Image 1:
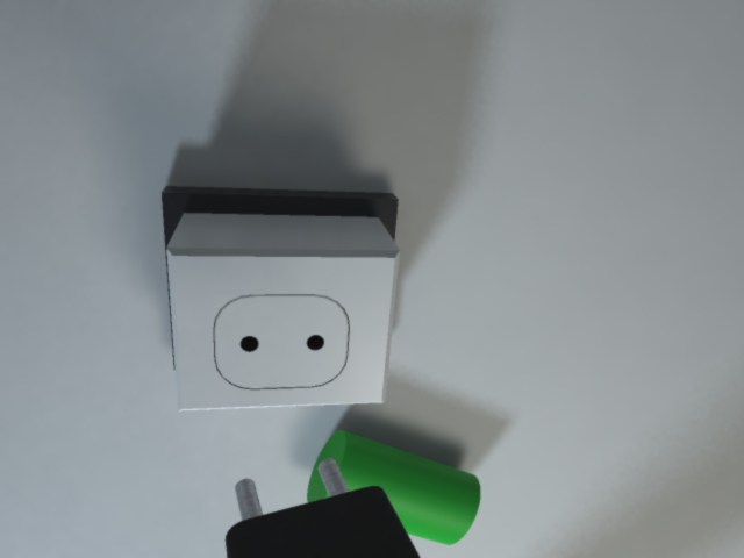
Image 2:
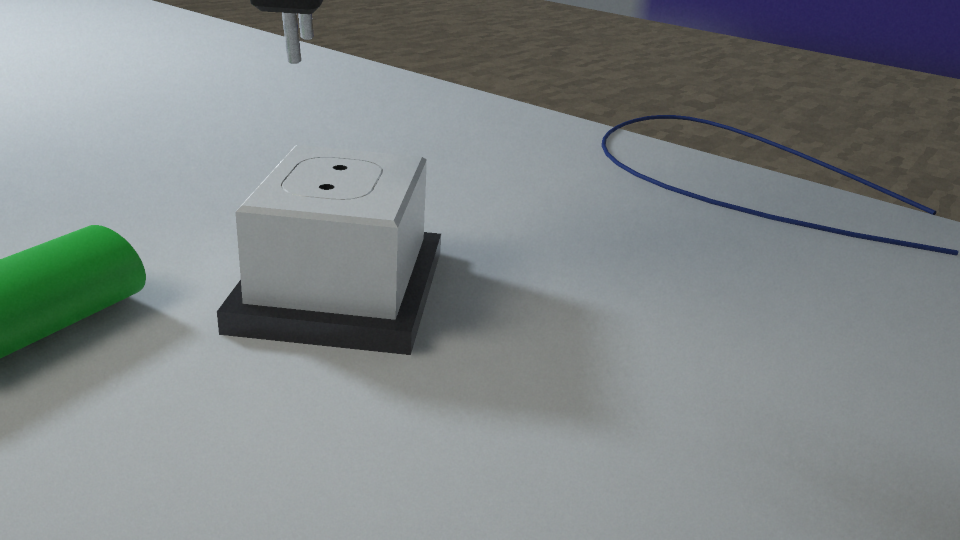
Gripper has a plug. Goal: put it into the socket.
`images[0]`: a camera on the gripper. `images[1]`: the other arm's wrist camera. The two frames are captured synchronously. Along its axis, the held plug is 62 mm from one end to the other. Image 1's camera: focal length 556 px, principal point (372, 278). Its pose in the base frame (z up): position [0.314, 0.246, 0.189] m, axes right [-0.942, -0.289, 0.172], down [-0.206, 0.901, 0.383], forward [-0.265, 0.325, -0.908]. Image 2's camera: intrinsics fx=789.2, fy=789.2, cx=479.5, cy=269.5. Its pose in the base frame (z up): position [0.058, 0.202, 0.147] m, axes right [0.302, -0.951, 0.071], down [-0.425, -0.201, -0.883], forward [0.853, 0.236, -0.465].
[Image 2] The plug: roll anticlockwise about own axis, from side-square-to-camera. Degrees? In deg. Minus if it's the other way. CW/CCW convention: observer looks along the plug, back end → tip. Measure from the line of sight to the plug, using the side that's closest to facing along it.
-14.7

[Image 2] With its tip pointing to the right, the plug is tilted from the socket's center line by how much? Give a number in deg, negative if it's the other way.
3.4

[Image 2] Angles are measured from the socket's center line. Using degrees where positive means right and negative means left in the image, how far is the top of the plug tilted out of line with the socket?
-3.4°

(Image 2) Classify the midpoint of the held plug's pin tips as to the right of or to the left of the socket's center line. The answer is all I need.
left

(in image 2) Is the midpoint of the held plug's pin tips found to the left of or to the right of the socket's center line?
left

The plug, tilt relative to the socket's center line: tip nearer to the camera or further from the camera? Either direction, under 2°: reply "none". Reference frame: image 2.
further

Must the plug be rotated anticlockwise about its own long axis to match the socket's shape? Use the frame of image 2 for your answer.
no

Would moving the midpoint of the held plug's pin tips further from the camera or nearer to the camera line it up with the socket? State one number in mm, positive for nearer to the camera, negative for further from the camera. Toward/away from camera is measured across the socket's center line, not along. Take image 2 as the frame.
3

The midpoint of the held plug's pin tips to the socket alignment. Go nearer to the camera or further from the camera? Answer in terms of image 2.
nearer

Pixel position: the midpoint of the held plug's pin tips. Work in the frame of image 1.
(286, 474)

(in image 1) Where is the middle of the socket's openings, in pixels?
(282, 343)

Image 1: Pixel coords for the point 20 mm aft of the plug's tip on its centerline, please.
(310, 543)

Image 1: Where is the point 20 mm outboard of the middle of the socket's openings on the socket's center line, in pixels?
(284, 381)

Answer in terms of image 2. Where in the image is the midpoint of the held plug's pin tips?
(301, 49)

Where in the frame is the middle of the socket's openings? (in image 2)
(333, 176)

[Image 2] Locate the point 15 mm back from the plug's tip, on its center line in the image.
(296, 3)

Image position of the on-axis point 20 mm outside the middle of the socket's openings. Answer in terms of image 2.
(332, 121)

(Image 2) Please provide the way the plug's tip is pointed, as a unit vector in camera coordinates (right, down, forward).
[-0.05, 0.77, 0.63]

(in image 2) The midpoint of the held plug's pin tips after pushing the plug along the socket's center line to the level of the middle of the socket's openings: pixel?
(305, 174)

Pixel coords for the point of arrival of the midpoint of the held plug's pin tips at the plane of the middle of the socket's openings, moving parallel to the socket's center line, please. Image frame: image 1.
(281, 373)
